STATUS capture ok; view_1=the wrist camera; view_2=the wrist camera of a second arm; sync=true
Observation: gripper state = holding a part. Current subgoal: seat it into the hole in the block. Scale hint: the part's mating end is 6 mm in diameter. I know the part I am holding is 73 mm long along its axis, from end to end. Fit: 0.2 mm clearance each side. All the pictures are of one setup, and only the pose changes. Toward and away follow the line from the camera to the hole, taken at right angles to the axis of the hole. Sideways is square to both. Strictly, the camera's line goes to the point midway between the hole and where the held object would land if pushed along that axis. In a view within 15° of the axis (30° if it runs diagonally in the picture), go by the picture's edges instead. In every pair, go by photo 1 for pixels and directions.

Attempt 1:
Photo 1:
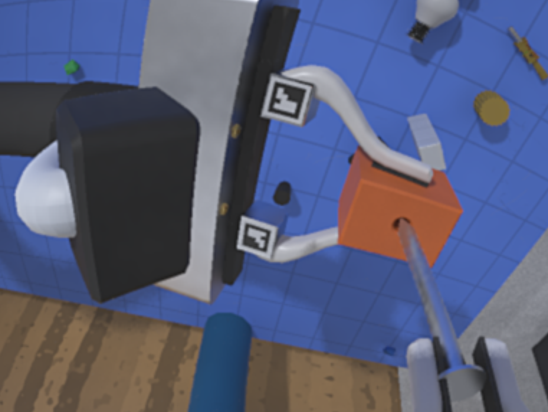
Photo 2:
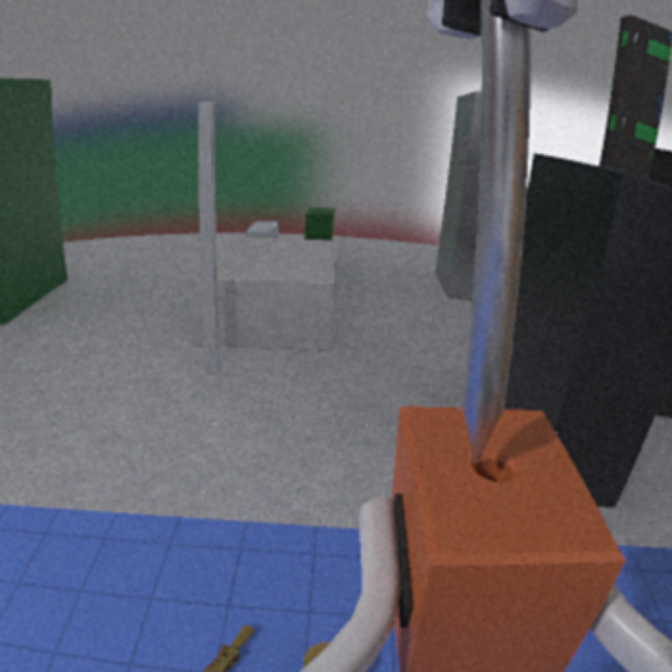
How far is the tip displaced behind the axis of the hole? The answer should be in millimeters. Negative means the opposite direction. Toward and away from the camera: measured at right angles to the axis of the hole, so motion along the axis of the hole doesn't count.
-5
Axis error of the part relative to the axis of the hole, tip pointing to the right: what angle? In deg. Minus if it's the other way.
-4.5

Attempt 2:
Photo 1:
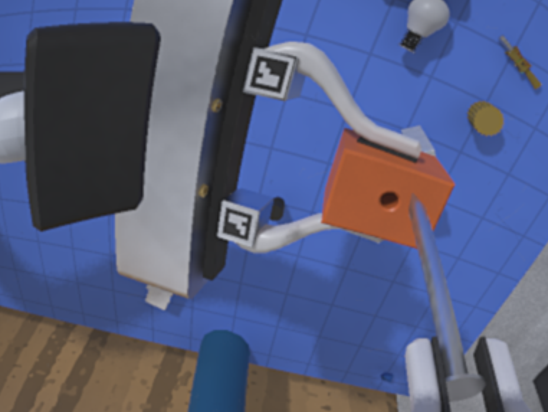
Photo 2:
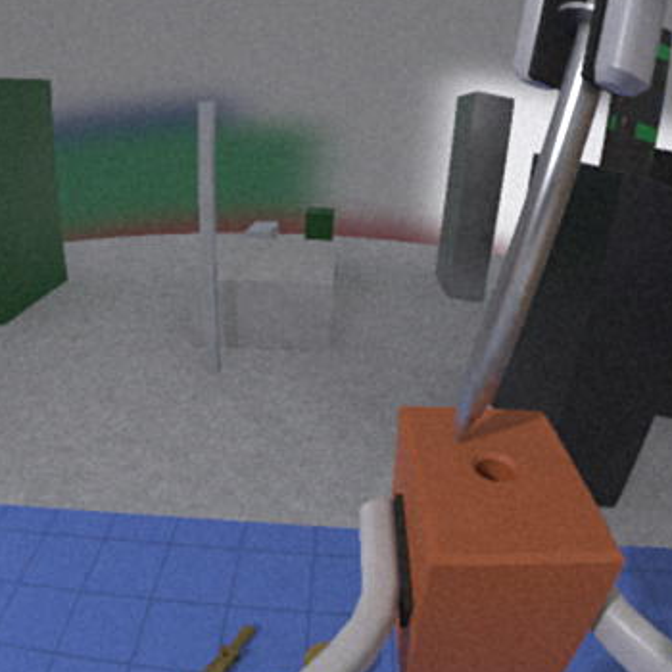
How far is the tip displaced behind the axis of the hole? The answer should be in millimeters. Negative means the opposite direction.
0

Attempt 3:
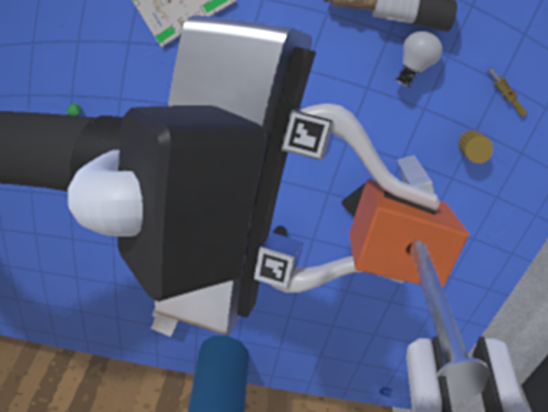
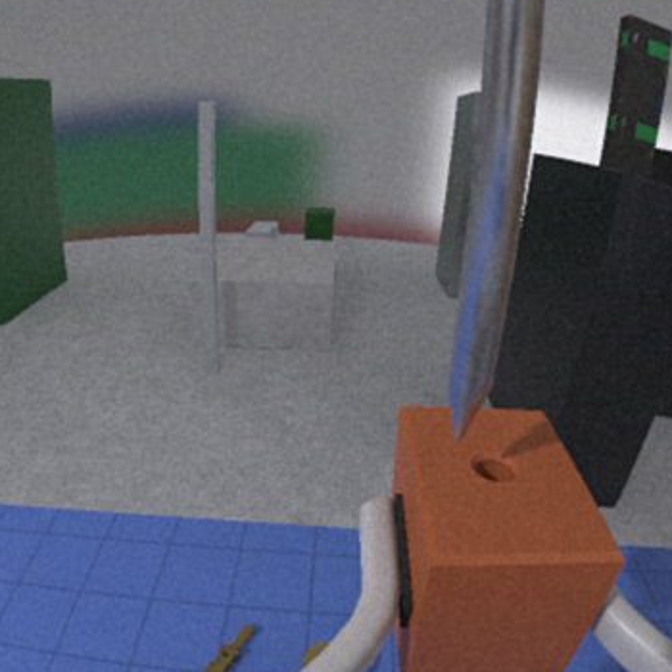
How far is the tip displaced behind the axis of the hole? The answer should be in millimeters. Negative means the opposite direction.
-10
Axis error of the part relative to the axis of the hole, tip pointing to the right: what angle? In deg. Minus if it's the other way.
2.4

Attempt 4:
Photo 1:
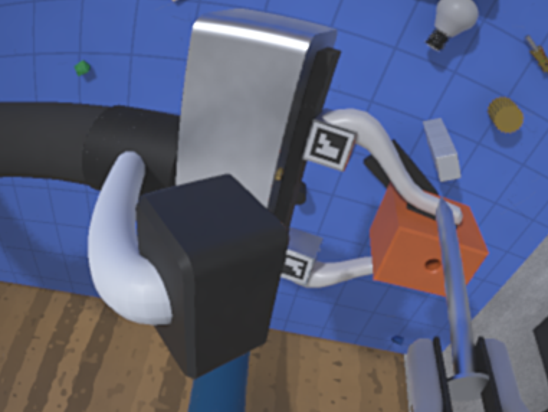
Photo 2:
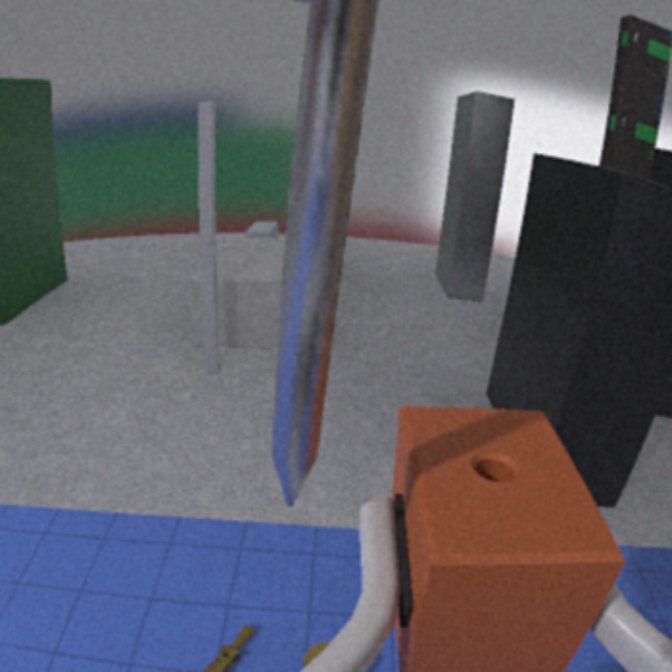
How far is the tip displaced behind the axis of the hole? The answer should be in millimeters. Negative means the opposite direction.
-32
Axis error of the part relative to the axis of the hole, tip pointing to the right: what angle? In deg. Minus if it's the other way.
5.6

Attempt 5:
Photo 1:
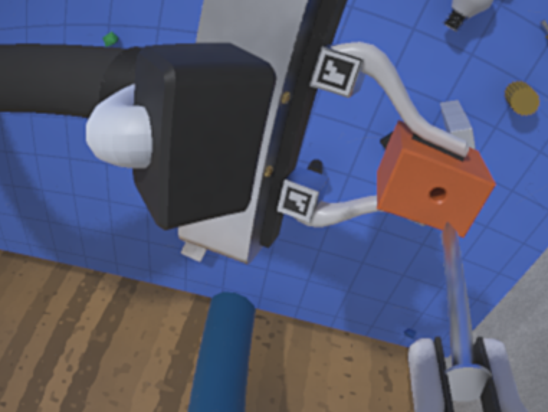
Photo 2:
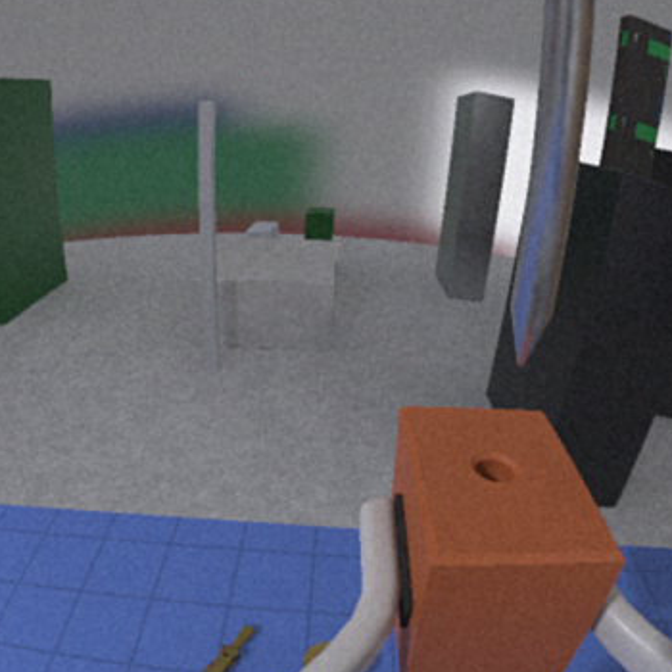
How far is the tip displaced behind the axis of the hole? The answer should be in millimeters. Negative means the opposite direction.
3
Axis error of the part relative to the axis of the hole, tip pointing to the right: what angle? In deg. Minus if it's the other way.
2.9
